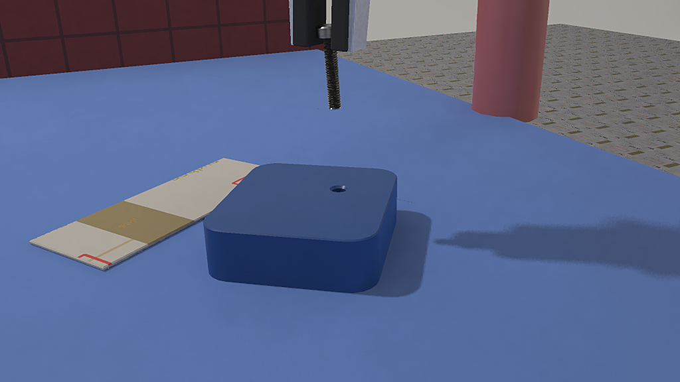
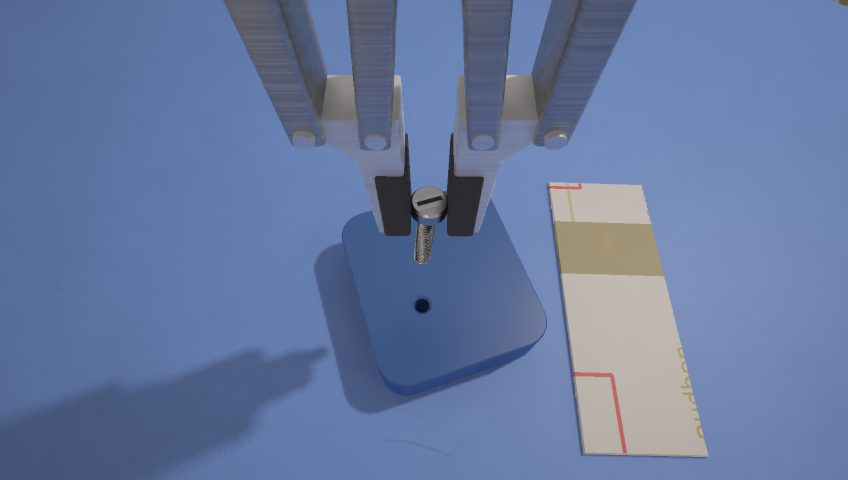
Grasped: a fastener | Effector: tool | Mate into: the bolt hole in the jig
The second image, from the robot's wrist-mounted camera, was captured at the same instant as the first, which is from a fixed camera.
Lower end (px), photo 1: (334, 108)
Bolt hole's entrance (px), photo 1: (338, 188)
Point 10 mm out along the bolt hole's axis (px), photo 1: (338, 168)
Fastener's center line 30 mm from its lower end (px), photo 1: (329, 40)
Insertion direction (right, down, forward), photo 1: [0.02, 0.93, 0.37]
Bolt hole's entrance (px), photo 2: (422, 304)
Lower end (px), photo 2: (421, 257)
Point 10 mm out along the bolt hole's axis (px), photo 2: (422, 296)
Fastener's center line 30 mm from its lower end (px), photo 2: (428, 212)
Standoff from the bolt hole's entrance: 40 mm
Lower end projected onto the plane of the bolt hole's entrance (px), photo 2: (419, 296)
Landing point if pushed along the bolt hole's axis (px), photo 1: (336, 191)
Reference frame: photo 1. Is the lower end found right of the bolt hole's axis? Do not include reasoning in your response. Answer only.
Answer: No
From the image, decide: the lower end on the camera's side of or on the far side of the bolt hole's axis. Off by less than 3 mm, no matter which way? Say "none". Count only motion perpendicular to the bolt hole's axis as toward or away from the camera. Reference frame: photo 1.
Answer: Camera's side
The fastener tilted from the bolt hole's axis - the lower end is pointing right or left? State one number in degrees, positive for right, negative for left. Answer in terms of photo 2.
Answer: -2
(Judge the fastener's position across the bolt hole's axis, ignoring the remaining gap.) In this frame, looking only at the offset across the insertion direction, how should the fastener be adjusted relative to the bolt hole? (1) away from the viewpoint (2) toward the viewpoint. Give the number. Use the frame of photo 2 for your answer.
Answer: 2
